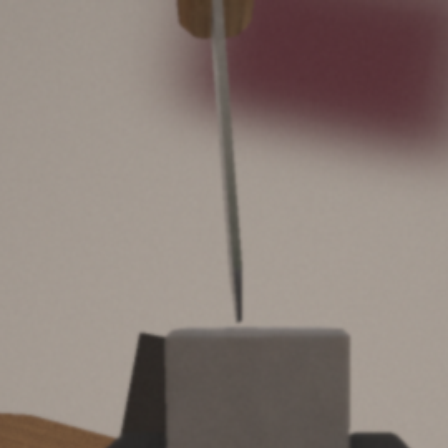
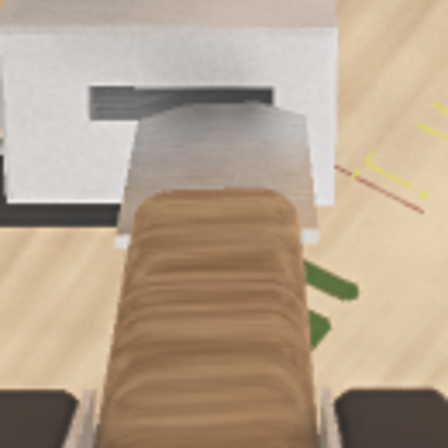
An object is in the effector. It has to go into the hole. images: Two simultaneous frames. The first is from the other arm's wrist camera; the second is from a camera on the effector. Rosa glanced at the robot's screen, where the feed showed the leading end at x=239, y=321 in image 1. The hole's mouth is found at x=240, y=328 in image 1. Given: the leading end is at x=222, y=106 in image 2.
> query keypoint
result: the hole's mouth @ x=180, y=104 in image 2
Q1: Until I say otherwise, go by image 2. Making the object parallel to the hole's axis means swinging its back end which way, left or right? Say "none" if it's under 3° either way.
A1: none
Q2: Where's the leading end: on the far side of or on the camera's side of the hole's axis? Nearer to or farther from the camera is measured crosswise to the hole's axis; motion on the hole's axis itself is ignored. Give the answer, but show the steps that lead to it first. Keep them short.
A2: Image 2: leading end at x=222, y=106, hole at x=180, y=104
Image 1: leading end at x=239, y=321, hole at x=240, y=328
Let g be the gap along the axis, d the offset away from image 2's camera, and s the offset to the right in image 2
s ≈ 5.5 mm
In image 2 it looks -0.9 mm out along the axis: 0.35 g + 0.94 d - 0.03 s = -0.9
In image 1 it looks 1.1 mm out along the axis: 1.0 g + 0.01 s = 1.1
Solving: g = 1.0 mm, d = -1.2 mm
So: camera's side
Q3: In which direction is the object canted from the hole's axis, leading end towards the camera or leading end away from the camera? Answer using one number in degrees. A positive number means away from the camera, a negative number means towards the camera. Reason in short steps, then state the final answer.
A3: If it were straight, the object would be seen about 20° from end-on
It's seen about 16° from end-on
Its back end leans 20 - 16 = 4° towards the camera, so its leading end points away from the camera
So: 4
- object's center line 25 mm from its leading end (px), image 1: x=227, y=171
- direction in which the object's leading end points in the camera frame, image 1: [0.07, 0.99, 0.09]
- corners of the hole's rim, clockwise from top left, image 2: x=86, y=87, x=273, y=88, x=273, y=122, x=88, y=120
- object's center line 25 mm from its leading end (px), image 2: x=220, y=166
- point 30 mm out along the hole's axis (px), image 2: x=164, y=194
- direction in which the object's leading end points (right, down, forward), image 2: [-0.01, -0.41, 0.91]
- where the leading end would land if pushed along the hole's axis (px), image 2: x=222, y=103
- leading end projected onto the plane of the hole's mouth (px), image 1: x=239, y=327
